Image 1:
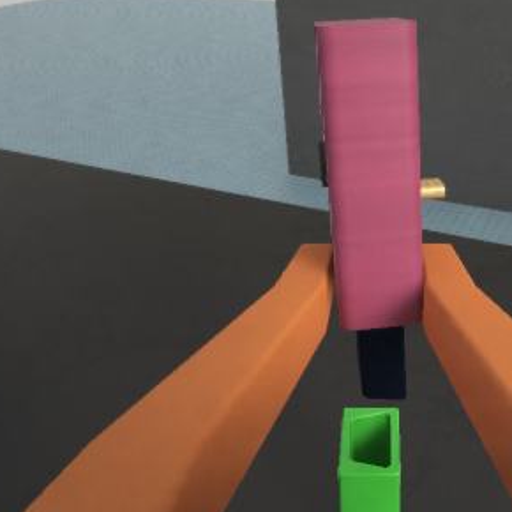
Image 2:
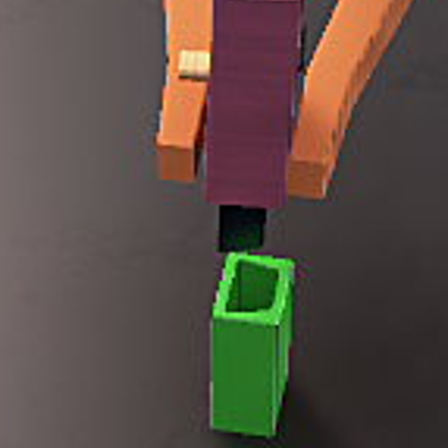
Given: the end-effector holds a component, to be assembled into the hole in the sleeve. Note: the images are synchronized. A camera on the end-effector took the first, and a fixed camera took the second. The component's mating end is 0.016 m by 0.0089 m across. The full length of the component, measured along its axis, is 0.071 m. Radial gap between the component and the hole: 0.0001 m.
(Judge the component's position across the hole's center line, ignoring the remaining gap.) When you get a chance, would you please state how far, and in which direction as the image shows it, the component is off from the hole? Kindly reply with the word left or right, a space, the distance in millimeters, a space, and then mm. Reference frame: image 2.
left 3 mm

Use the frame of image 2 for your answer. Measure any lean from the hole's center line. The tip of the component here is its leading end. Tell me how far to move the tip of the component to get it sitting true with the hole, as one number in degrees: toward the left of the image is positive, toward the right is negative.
-2°

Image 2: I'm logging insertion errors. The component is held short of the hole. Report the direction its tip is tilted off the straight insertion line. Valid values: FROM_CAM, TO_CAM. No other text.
FROM_CAM

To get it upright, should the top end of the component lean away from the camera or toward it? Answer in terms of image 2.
away

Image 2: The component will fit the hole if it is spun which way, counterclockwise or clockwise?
clockwise
